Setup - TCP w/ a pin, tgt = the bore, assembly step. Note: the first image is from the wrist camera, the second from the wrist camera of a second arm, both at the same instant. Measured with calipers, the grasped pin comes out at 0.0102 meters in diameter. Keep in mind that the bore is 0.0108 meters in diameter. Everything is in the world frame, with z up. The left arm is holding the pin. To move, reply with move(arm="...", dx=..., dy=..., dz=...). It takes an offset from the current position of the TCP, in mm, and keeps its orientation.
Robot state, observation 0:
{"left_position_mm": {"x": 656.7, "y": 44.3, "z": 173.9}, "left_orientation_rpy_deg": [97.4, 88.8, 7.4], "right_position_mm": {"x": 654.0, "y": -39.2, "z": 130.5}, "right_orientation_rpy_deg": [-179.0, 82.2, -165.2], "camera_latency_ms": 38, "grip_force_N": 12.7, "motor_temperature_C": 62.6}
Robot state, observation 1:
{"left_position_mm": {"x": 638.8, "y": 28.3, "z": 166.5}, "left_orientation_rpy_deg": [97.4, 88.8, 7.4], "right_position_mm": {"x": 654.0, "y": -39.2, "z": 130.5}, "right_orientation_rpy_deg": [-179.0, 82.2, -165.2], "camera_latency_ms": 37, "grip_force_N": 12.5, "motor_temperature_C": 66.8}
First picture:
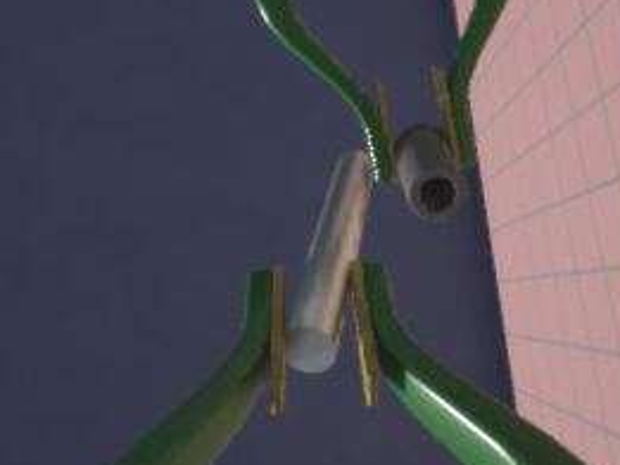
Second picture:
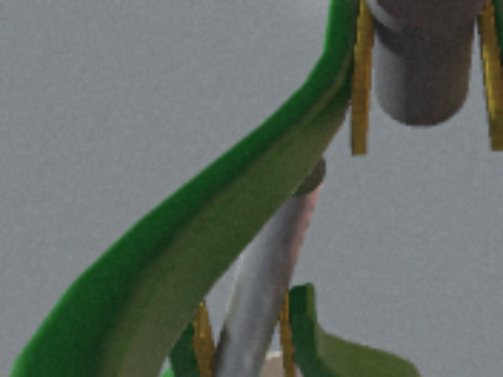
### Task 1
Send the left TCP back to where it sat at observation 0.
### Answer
move(arm="left", dx=17.9, dy=16.0, dz=7.4)

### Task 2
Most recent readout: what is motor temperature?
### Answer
66.8 C
